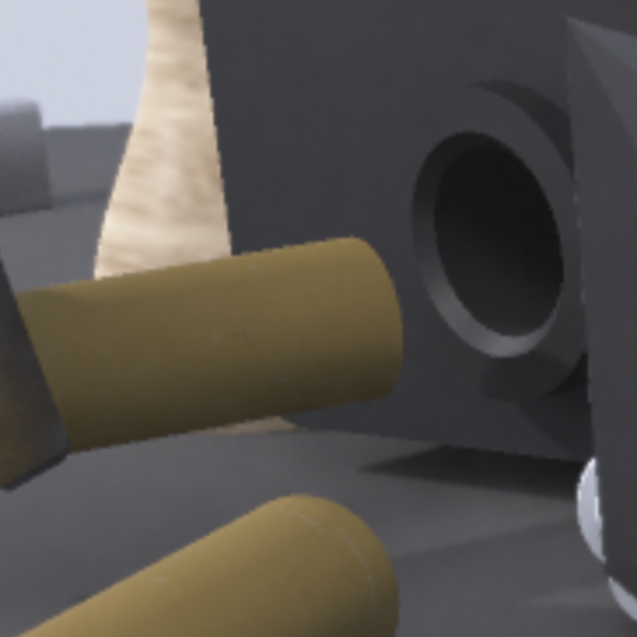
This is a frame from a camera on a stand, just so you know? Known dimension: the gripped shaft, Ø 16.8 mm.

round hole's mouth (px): (485, 243)
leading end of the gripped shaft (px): (363, 317)
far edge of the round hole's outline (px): (426, 257)
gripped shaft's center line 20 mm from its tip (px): (193, 346)
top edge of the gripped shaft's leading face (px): (347, 237)
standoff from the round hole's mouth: 9.6 mm
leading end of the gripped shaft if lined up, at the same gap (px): (415, 259)
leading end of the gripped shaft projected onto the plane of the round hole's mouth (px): (432, 301)
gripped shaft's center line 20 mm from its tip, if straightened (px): (213, 352)

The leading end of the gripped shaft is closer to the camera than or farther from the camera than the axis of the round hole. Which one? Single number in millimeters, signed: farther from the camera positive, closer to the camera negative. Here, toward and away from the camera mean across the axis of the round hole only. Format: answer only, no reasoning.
10.9

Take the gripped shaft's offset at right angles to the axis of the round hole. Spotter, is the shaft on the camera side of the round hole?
No

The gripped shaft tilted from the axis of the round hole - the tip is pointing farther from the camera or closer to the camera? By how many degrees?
11 degrees closer

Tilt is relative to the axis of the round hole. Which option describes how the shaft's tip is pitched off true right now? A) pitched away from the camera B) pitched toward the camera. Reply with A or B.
B
